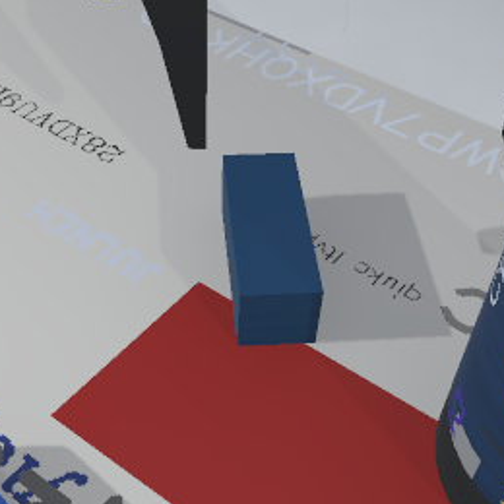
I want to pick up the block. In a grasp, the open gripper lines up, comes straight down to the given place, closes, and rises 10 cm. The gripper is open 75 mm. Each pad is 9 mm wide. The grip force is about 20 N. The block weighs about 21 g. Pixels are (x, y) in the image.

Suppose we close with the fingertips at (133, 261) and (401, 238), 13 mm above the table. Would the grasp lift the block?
Yes
